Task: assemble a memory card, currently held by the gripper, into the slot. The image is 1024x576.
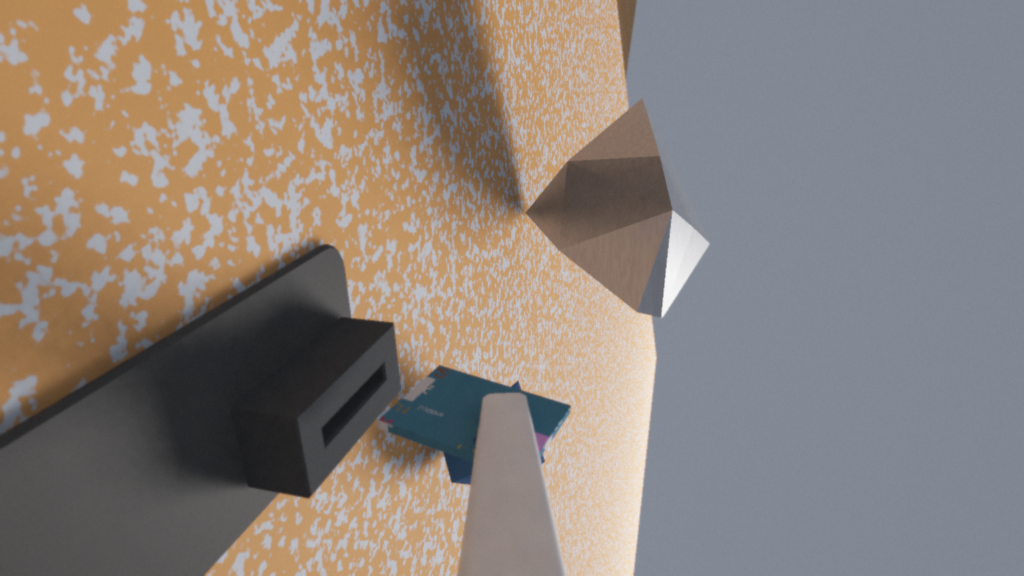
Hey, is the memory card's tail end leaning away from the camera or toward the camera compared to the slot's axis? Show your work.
If it were straight, the memory card would be seen about 67° from end-on
It's seen about 63° from end-on
Its tail end leans 67 - 63 = 4° toward the camera, so its leading end points away from the camera
Answer: toward

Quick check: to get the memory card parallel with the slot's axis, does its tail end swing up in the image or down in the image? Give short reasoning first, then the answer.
Leading end at (410, 394)
30 mm back along its center line: (540, 437)
If it were straight, that would be at (547, 413)
The difference has a component of 24.9 px down in the image
At about 5.14 px/mm, that's 24.9 / 5.14 = 4.8 mm
Its tail end leans asin(4.8 / 30) = 9° that way, so its leading end points up in the image
Answer: up

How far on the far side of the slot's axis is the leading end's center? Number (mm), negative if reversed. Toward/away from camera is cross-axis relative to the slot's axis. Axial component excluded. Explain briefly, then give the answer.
Leading end at (410, 394), slot at (357, 401)
Gap along the axis ≈ 9.3 mm
Pushed straight in, it lands at (370, 388)
Its miss has a component of 11.3 px away from the camera
Scale that way ≈ 2.18 px/mm
Offset = 11.3 / 2.18 = 5.2 mm
Answer: 5.2

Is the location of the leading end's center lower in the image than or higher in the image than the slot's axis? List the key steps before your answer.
Leading end at (410, 394), slot at (357, 401)
Gap along the axis ≈ 9.3 mm
Pushed straight in, it lands at (370, 388)
Its miss has a component of 14.7 px up in the image
Scale that way ≈ 4.8 px/mm
Offset = 14.7 / 4.8 = 3.1 mm
Answer: higher

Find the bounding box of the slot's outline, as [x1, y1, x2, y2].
[323, 364, 385, 444]

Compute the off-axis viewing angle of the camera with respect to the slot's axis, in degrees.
62

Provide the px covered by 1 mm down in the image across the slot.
4.9
